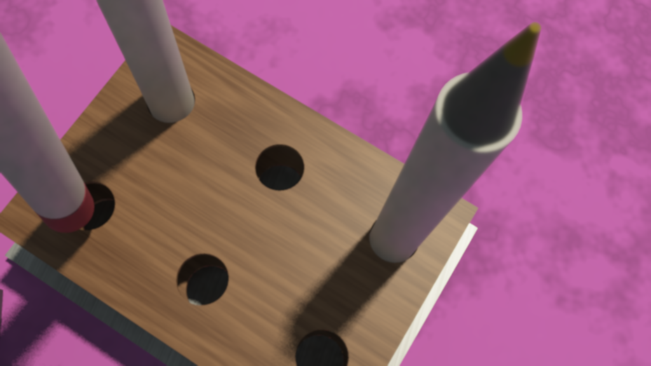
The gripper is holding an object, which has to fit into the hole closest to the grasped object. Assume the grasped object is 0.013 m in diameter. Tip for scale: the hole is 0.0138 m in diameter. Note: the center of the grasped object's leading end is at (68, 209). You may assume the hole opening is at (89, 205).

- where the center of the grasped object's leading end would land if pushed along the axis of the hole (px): (79, 218)
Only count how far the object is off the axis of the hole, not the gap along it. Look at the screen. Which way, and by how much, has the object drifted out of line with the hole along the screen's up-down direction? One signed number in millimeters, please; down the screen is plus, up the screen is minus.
+3.6 mm
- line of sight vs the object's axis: 20 degrees
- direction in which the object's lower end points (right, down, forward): [-0.15, 0.32, 0.94]
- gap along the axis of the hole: 9.3 mm
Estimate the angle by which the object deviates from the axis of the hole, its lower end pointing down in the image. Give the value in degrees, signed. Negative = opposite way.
1
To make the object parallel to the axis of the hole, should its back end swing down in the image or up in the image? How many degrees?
down, 1 degree
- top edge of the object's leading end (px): (70, 188)
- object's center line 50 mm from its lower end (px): (13, 131)
